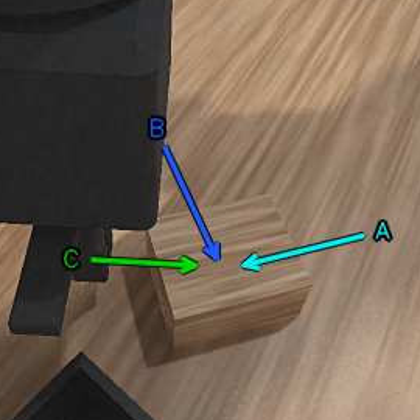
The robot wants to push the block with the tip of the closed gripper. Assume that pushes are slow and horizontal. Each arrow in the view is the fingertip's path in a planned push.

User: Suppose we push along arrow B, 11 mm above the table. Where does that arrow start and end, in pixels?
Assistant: From (165, 147) to (216, 257)

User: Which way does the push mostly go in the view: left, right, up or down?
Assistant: down

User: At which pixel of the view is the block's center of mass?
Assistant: (223, 268)

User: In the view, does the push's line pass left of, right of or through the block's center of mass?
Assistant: Through it

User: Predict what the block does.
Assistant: It slides along with almost no turn.
